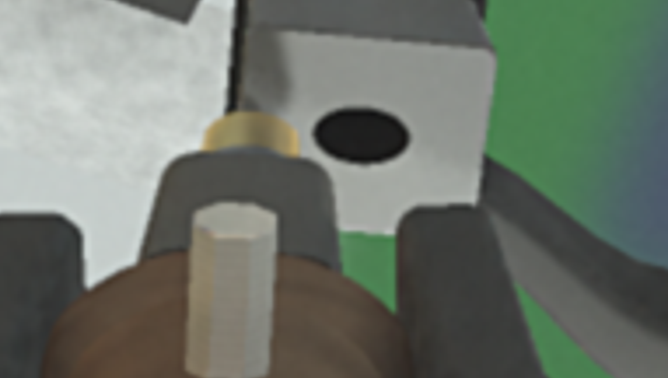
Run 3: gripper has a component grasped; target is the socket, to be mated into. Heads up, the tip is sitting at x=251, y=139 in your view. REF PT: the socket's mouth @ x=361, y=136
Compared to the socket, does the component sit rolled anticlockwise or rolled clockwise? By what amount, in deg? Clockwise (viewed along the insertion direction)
2° anticlockwise
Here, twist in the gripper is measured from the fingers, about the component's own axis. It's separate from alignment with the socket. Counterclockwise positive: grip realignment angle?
+4°
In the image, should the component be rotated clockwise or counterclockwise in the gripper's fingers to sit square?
counterclockwise
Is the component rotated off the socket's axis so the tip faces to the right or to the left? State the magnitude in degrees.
1° left
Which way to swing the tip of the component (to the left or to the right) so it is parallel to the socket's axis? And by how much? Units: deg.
1° right
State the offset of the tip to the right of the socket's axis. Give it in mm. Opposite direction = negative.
-9.1
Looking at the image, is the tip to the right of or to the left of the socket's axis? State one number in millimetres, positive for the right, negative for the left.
-9.1
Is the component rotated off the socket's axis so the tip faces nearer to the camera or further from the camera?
further
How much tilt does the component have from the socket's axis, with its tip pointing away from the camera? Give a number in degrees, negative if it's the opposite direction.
5
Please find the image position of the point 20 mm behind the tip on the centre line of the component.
x=242, y=239
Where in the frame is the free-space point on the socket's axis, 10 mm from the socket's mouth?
x=368, y=189
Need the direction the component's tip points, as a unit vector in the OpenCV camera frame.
[-0.02, -0.18, 0.98]
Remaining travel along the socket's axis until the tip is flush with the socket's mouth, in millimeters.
1.7 mm
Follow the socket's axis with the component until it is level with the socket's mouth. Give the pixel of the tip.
x=252, y=131
